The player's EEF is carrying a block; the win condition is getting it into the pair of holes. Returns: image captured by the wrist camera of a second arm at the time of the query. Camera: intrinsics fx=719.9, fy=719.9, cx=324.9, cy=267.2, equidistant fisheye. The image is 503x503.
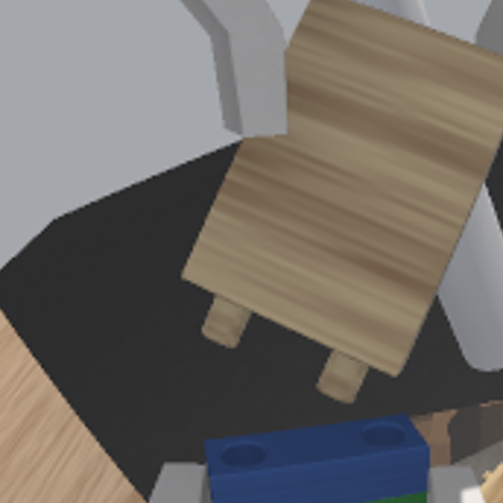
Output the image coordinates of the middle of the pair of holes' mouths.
(314, 443)

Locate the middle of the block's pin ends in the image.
(274, 368)

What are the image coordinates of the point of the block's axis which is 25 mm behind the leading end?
(325, 254)

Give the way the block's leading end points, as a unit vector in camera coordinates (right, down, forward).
[-0.41, 0.91, -0.01]

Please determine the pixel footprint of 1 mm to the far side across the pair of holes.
2.8

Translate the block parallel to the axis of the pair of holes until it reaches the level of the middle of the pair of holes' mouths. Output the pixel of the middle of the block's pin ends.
(276, 401)

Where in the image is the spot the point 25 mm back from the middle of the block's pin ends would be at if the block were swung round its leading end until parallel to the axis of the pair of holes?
(268, 248)

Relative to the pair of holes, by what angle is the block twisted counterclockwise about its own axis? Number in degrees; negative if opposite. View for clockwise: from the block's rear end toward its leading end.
-27

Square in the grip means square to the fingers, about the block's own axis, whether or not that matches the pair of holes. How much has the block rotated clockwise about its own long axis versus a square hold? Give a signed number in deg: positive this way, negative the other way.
29

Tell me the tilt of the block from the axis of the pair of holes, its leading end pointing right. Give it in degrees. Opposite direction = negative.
-27

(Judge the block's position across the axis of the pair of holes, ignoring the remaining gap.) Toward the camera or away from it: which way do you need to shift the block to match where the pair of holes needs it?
Toward

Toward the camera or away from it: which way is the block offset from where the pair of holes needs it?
Away

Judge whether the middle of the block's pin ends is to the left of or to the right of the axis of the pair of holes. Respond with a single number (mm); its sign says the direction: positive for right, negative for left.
-7.0

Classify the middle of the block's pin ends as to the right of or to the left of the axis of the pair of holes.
Left

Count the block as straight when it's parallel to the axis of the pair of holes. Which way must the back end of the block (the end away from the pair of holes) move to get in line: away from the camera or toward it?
Toward it

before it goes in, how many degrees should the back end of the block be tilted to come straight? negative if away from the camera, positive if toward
+16°

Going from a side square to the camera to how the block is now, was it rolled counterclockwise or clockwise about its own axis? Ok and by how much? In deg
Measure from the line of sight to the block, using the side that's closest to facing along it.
Clockwise, 11°
